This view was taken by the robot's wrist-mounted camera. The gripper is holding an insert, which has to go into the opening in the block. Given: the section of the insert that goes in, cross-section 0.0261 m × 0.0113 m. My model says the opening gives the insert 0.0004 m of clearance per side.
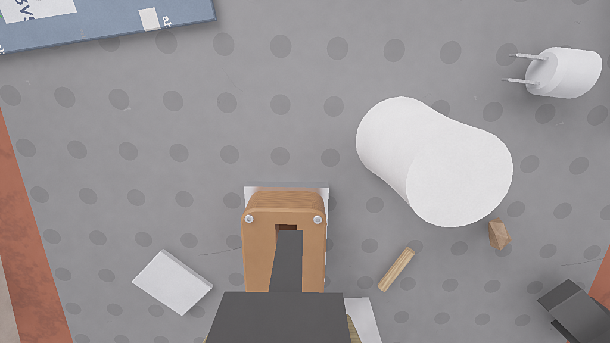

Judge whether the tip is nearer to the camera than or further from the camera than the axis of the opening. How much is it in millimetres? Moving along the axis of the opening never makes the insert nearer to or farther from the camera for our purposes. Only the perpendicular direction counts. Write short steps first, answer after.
Tip at x=290, y=252, opening at x=286, y=245
Gap along the axis ≈ 22.7 mm
Pushed straight in, it lands at x=292, y=228
Its miss has a component of 16.9 px nearer to the camera
Scale that way ≈ 1.52 px/mm
Offset = 16.9 / 1.52 = 11.1 mm
Answer: 11.1 mm nearer
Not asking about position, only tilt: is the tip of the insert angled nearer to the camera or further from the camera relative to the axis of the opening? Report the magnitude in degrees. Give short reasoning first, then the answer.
If it were straight, the insert would be seen about 35° from end-on
It's seen about 35° from end-on
Its rear end leans 35 - 35 = 0°
Answer: 0°
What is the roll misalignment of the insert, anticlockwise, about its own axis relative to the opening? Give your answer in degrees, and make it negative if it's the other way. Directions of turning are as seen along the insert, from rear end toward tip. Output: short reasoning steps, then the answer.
Across its tip, its midline runs from x=280, y=252 to x=301, y=252
Matched to the opening, that would run from x=280, y=252 to x=301, y=252
So it's rolled about 0°
Answer: 0
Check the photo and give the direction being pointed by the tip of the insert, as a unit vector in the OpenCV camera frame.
[0.00, -0.32, 0.95]
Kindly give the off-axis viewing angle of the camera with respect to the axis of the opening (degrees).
34
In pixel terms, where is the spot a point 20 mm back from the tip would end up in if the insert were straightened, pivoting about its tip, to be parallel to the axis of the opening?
x=288, y=280
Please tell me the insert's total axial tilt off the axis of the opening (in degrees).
0
